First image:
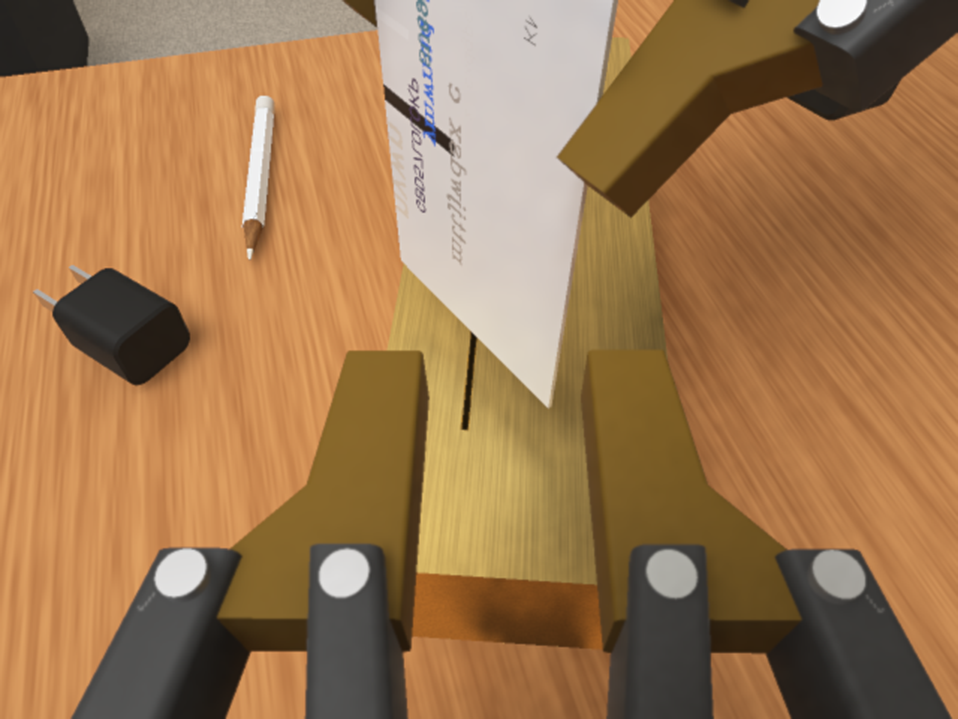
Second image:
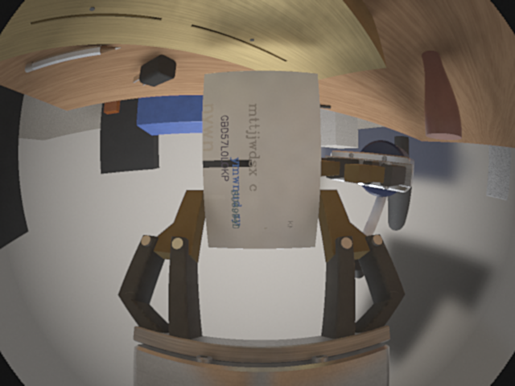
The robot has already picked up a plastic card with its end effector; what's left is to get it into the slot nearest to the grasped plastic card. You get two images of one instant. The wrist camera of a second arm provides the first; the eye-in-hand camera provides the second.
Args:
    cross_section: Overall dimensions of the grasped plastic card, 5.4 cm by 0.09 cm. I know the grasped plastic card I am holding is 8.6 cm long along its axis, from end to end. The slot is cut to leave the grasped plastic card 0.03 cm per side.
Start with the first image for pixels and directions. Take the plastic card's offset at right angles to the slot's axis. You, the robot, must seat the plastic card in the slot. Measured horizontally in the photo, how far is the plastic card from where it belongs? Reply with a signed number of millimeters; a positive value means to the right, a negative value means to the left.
-0.8 mm
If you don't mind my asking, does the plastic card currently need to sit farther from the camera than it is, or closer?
farther
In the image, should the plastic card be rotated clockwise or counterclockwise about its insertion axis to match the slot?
clockwise
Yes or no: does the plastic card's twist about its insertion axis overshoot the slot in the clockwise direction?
No
